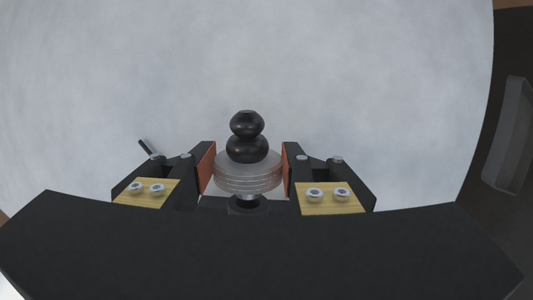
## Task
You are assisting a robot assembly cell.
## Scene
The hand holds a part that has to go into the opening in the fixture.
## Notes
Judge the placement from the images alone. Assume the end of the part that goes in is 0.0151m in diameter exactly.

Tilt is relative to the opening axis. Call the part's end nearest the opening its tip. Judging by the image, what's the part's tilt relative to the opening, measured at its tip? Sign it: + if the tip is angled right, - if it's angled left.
2.4°
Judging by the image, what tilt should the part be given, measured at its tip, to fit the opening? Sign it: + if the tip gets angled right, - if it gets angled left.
-2.4°
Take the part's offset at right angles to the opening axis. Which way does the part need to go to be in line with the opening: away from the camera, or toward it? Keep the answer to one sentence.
It needs to go away from the camera.
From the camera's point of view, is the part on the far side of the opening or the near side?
The near side
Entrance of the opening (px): [248, 201]
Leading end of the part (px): [248, 192]
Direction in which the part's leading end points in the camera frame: [-0.01, 0.93, 0.37]
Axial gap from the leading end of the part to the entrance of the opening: 12 mm
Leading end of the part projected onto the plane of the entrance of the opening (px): [248, 210]
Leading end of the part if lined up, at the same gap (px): [248, 184]
